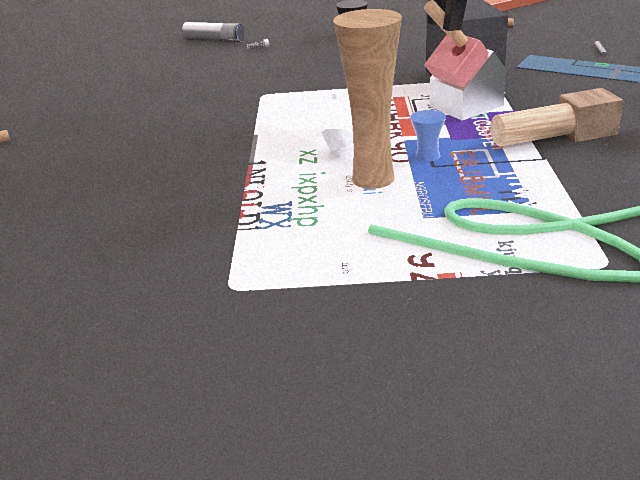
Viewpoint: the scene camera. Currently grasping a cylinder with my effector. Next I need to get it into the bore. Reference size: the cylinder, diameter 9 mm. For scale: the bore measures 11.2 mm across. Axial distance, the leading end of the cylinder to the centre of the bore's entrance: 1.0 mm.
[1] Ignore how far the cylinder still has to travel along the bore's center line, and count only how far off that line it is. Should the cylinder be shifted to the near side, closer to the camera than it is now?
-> Yes
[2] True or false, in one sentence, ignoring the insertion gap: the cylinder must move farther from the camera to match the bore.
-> False, it must not move farther from the camera.
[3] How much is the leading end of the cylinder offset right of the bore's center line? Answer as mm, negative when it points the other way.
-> +5.7
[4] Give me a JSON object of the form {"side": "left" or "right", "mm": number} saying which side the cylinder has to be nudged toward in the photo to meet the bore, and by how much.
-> {"side": "left", "mm": 5.7}
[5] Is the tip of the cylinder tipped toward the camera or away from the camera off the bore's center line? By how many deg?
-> toward, 10 degrees
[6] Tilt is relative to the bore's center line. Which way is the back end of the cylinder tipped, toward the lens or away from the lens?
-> Away from the lens
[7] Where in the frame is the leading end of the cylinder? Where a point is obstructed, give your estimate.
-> (462, 42)
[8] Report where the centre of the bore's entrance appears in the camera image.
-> (457, 49)
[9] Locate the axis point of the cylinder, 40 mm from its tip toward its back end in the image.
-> (429, 5)
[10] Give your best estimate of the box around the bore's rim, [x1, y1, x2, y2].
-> [451, 43, 464, 55]
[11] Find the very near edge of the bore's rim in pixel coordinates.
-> (460, 53)
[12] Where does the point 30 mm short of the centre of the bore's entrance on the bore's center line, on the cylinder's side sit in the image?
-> (438, 23)
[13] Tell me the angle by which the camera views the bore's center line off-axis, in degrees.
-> 50 degrees
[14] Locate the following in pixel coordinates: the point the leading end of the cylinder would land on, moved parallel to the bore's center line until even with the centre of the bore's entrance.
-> (463, 43)
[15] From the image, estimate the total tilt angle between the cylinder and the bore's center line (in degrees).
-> 11 degrees
